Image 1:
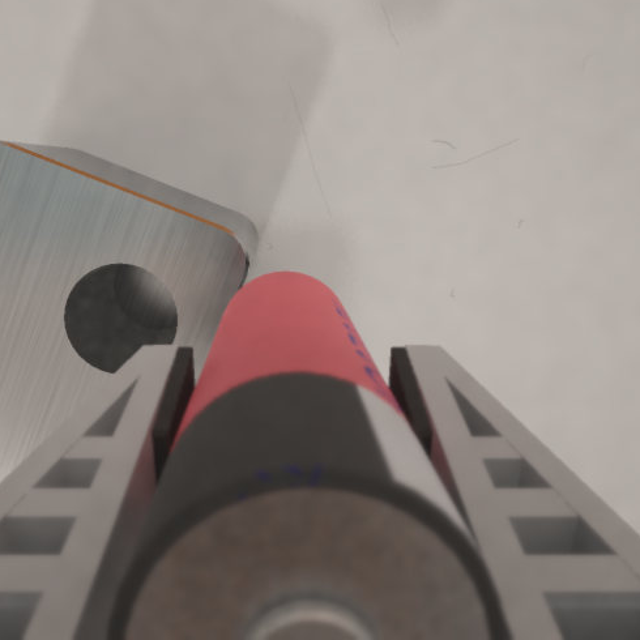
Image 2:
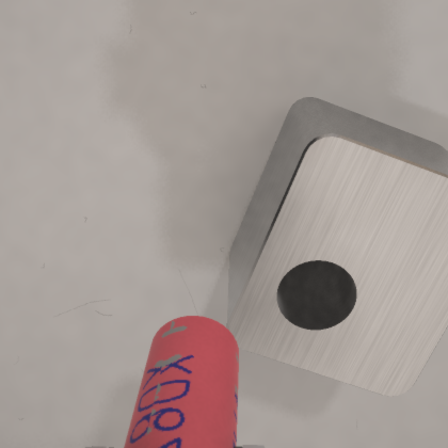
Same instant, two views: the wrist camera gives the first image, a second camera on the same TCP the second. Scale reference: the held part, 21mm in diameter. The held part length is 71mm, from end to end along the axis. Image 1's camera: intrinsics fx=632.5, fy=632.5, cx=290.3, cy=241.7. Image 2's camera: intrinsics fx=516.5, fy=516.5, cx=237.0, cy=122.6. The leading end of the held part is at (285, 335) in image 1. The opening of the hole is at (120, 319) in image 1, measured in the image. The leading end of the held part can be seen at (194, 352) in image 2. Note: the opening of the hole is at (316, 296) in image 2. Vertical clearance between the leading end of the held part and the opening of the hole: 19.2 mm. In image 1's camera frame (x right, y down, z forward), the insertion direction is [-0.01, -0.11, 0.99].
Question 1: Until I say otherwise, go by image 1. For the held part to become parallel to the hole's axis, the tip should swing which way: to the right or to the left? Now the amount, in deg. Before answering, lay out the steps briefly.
Tip at (285, 335)
50 mm back along its center line: (295, 480)
If it were straight, that would be at (283, 489)
The difference has a component of 11.8 px to the right
At about 12.05 px/mm, that's 11.8 / 12.05 = 1.0 mm
Its back end leans asin(1.0 / 50) = 1° that way, so its tip points to the left
Final answer: 1 degree right
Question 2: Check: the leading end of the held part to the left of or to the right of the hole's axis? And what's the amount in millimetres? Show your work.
Tip at (285, 335), hole at (120, 319)
Gap along the axis ≈ 19.2 mm
Pushed straight in, it lands at (285, 309)
Its miss has a component of 164.6 px to the right
Scale that way ≈ 5.22 px/mm
Offset = 164.6 / 5.22 = 31.5 mm
Final answer: 31.5 mm right
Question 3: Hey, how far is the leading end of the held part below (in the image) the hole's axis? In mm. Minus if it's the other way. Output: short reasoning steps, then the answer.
Tip at (285, 335), hole at (120, 319)
Gap along the axis ≈ 19.2 mm
Pushed straight in, it lands at (285, 309)
Its miss has a component of 9.8 px toward the top of the picture
Scale that way ≈ 5.12 px/mm
Offset = 9.8 / 5.12 = 1.9 mm
Final answer: -1.9
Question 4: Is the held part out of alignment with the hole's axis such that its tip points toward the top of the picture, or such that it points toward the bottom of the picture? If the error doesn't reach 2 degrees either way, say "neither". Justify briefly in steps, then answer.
Tip at (285, 335)
50 mm back along its center line: (295, 480)
If it were straight, that would be at (283, 489)
The difference has a component of 8.1 px toward the top of the picture
At about 11.47 px/mm, that's 8.1 / 11.47 = 0.7 mm
Its back end leans asin(0.7 / 50) = 1° that way, so its tip points toward the bottom of the picture
Final answer: neither
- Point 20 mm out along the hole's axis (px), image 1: (88, 348)
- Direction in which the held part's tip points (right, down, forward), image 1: [-0.03, -0.10, 1.00]
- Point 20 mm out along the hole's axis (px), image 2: (328, 346)
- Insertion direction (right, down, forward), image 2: [0.01, -0.27, 0.96]
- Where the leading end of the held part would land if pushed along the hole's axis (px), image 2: (200, 303)
